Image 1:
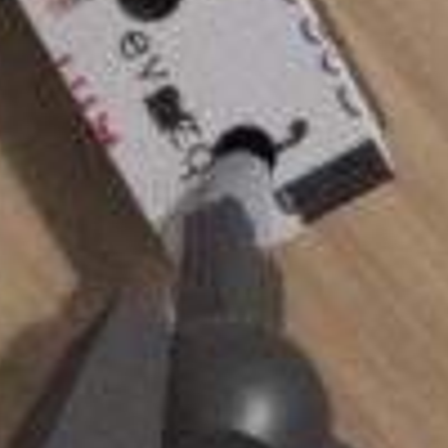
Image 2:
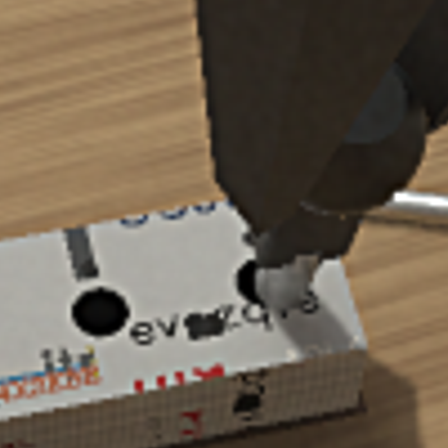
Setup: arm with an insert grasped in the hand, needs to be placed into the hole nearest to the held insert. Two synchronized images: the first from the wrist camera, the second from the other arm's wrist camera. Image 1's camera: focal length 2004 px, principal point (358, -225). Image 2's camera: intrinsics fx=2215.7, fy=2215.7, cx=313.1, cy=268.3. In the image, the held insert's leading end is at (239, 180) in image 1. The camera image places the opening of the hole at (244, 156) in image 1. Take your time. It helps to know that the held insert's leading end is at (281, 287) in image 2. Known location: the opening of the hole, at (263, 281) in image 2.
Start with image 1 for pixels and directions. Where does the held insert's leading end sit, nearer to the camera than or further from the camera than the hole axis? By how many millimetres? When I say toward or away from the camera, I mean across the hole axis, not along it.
2.2 mm further

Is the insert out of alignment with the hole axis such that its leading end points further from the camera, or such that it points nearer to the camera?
nearer

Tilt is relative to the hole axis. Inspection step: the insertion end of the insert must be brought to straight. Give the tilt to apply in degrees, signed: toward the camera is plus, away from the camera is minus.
-6°

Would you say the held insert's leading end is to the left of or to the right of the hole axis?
left

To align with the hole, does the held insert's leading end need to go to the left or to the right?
right
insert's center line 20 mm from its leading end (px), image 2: (308, 216)
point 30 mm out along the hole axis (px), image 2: (278, 140)
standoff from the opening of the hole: 0.6 mm
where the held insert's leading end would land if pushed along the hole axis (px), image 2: (280, 290)
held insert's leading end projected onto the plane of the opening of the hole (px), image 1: (238, 178)

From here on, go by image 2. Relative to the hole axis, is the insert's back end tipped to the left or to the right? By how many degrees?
6° right
